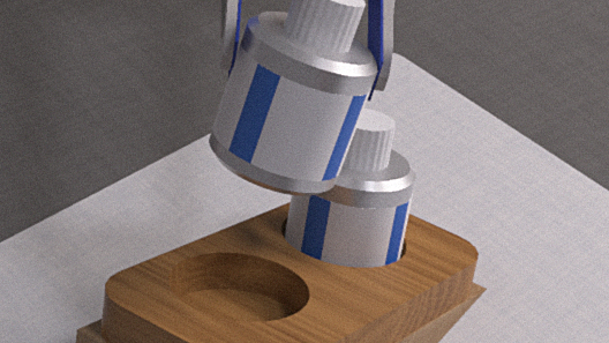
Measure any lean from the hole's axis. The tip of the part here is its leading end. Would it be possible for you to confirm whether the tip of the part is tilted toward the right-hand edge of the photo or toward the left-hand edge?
It is tilted toward the left-hand edge.
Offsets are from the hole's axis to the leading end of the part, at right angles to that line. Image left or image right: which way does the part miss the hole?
Image right
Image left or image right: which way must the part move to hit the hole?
Image left
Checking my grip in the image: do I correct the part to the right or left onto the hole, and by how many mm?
Left, 3.3 mm
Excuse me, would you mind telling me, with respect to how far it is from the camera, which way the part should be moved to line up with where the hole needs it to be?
Nearer the camera
